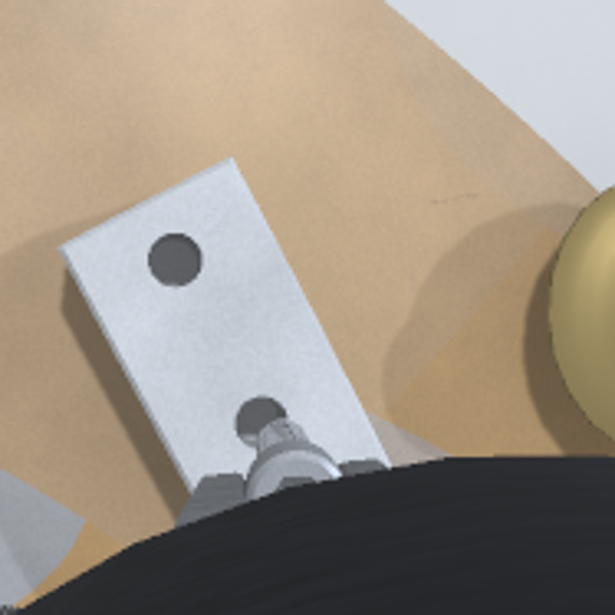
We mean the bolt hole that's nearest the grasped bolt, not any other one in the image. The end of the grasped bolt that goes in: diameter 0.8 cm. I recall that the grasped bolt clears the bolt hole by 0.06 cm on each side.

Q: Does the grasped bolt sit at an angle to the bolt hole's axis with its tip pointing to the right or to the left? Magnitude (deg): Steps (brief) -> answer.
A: Tip at (281, 444)
20 mm back along its center line: (292, 481)
If it were straight, that would be at (302, 461)
The difference has a component of 10.0 px to the left
At about 7.64 px/mm, that's 10.0 / 7.64 = 1.3 mm
Its rear end leans asin(1.3 / 20) = 4° that way, so its tip points to the right
So: right, 4°
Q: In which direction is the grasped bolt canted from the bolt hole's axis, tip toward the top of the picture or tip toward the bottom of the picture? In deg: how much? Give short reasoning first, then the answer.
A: Tip at (281, 444)
20 mm back along its center line: (292, 481)
If it were straight, that would be at (302, 461)
The difference has a component of 20.0 px toward the bottom of the picture
At about 7.65 px/mm, that's 20.0 / 7.65 = 2.6 mm
Its rear end leans asin(2.6 / 20) = 7° that way, so its tip points toward the top of the picture
So: up, 7°
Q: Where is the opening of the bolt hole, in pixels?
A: (261, 423)
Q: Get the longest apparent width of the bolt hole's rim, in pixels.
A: 54 px
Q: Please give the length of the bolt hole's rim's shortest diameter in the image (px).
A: 53 px
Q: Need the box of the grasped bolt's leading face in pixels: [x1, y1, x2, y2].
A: [256, 419, 307, 469]
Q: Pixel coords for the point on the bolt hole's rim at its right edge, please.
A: (288, 423)
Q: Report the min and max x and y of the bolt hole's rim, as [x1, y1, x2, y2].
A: [235, 396, 288, 449]
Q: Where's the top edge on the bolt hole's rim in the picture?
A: (261, 396)
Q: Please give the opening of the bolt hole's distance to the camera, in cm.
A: 17.6 cm
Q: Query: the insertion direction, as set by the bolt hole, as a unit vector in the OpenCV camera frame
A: [-0.09, -0.17, 0.98]
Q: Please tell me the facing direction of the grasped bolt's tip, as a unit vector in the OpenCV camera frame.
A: [-0.02, -0.30, 0.95]
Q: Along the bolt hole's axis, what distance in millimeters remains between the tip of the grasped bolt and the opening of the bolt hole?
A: Unclear from nearly end-on: about 8 to 27 mm. A look from the side would help.
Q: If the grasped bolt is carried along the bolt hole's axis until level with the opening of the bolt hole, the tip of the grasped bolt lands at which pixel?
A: (263, 428)
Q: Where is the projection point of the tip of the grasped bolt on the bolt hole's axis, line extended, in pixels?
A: (280, 438)
